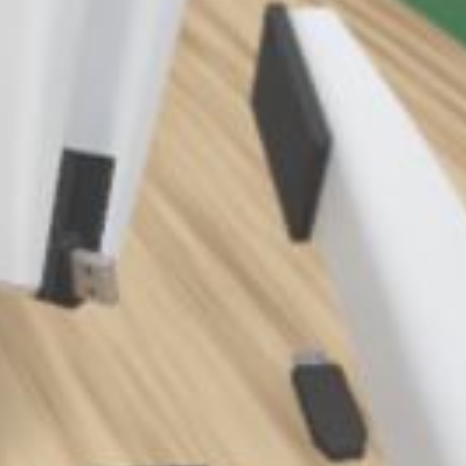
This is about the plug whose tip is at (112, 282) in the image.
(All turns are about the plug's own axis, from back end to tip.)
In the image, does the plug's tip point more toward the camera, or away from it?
Toward
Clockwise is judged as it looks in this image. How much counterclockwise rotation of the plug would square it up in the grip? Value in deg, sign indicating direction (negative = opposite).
-28
